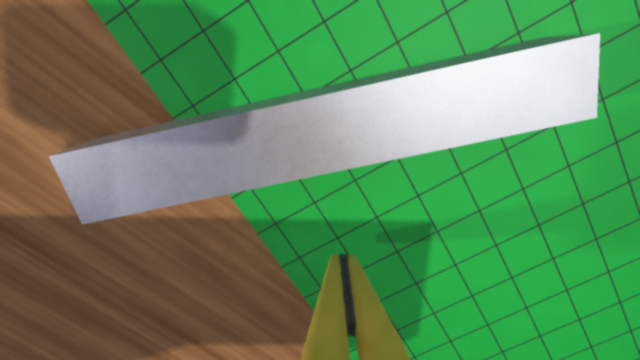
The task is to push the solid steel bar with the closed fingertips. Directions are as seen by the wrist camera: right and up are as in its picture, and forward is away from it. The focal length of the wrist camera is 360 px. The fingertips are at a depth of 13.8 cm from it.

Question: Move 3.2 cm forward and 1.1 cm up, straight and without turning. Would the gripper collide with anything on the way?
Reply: Yes.
